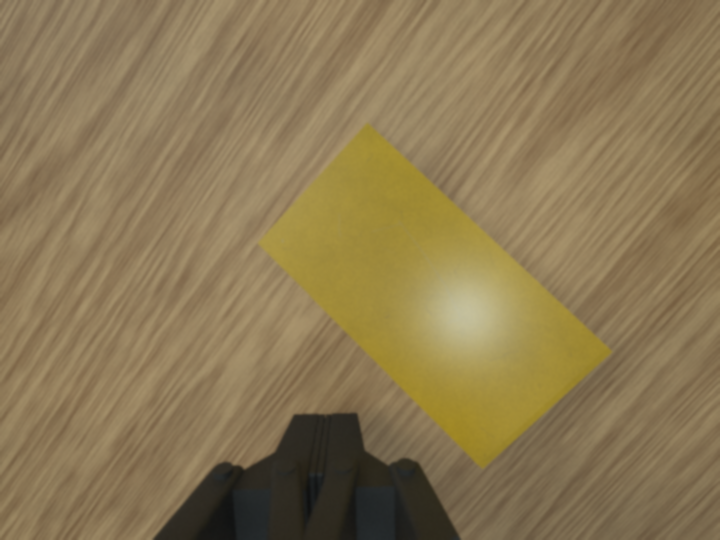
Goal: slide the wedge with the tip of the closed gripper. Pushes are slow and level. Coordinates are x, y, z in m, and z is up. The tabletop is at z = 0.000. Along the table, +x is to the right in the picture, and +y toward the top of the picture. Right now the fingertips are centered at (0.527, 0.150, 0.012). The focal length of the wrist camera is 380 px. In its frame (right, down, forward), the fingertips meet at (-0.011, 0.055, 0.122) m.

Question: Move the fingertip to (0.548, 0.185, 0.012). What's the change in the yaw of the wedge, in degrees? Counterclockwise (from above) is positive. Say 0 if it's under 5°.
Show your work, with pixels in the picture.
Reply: The push goes from (326, 441) to (393, 334).
In the picture, it goes mostly up.
The center of mass is at (448, 316). Projected to the push's height, it's at (451, 320).
The push's line passes left of the center of mass.
Pushing up, left of the center of mass, turns it clockwise.
Answer: -20
